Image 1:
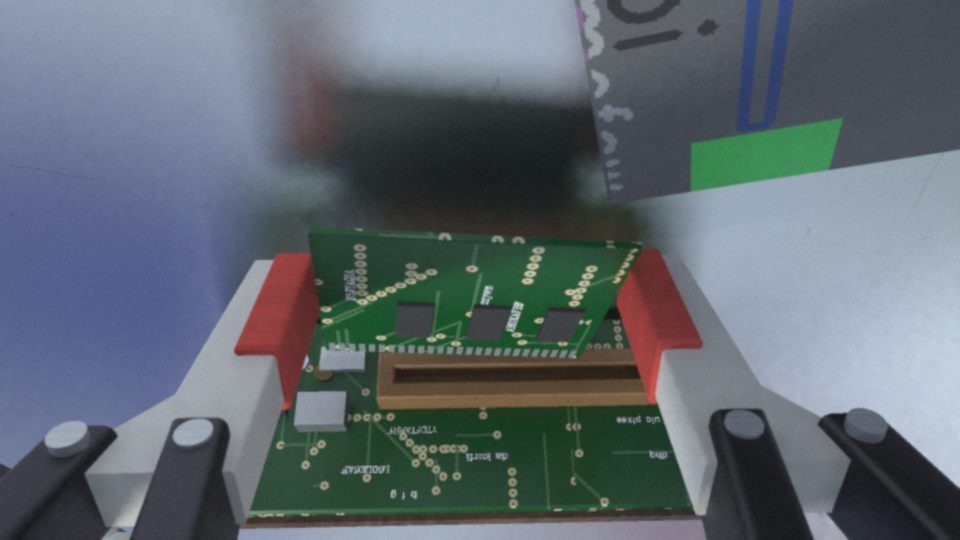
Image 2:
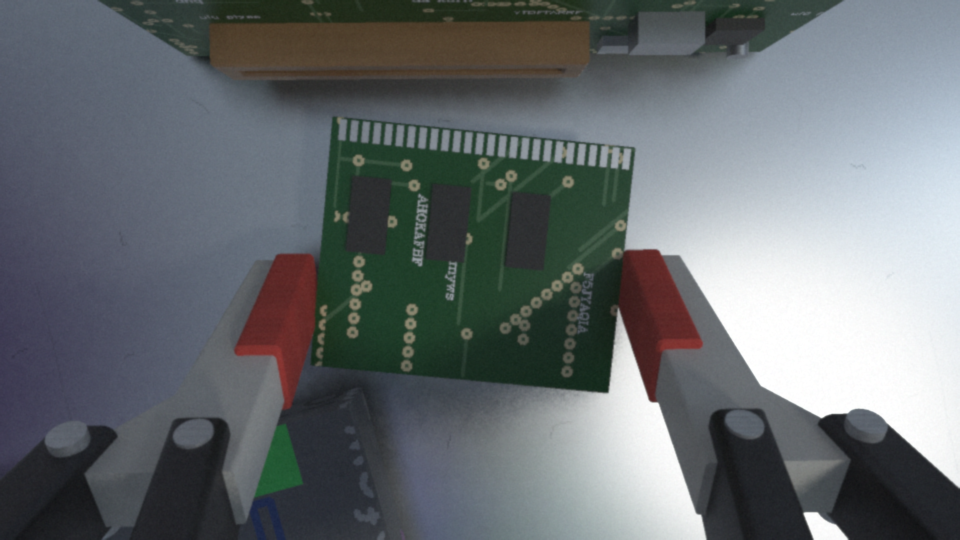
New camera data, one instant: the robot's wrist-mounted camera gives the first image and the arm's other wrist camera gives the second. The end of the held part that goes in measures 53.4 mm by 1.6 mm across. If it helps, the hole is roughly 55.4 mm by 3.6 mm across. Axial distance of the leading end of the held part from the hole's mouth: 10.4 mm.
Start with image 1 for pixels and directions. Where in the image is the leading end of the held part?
(455, 351)

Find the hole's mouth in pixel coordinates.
(519, 372)

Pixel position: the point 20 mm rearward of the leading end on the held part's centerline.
(464, 307)

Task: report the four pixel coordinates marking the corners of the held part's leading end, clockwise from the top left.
(330, 343), (575, 351), (576, 358), (329, 351)

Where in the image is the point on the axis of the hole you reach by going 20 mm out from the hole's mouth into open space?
(524, 334)

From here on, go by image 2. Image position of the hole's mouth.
(403, 72)

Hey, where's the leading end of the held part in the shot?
(484, 132)

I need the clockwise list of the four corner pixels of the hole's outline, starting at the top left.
(240, 71), (563, 69), (561, 73), (247, 76)

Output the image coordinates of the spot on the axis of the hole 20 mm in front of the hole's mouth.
(405, 187)

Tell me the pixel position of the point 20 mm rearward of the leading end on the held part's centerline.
(473, 245)

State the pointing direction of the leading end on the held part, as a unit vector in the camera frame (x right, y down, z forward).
[0.10, -0.99, -0.05]

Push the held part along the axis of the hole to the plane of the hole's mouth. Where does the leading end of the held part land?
(484, 72)

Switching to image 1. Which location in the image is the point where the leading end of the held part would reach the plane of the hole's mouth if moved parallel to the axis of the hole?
(456, 370)

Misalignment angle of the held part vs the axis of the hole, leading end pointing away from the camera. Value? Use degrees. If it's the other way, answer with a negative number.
-0.6

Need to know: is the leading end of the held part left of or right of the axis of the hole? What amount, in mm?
Left, 14.0 mm

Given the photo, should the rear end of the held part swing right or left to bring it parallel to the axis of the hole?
Left

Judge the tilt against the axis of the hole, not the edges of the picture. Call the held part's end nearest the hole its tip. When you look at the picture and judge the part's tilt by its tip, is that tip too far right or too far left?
The tip is too far left.
